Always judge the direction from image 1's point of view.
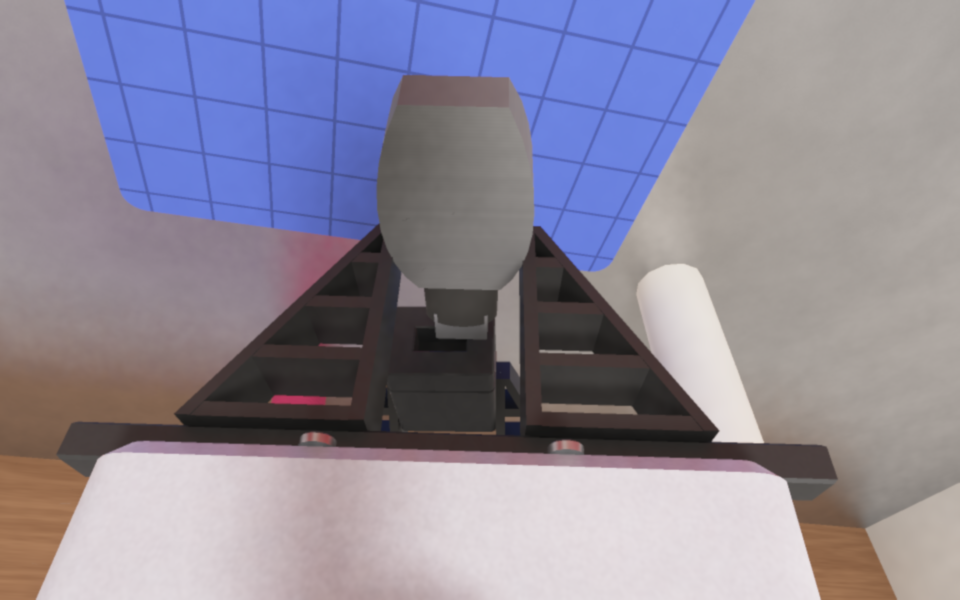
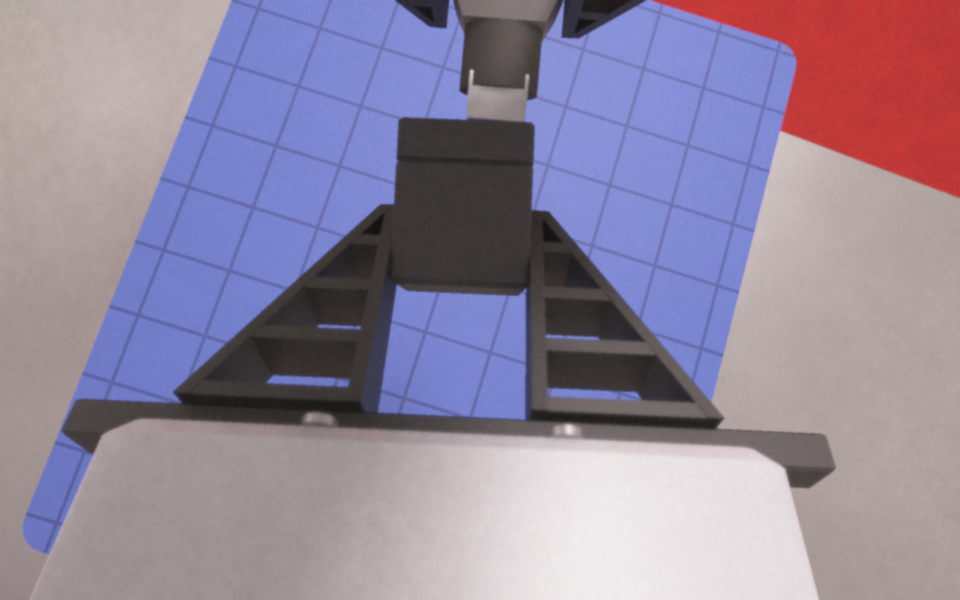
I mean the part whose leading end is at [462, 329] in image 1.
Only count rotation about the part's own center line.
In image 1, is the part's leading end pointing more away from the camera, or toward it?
away
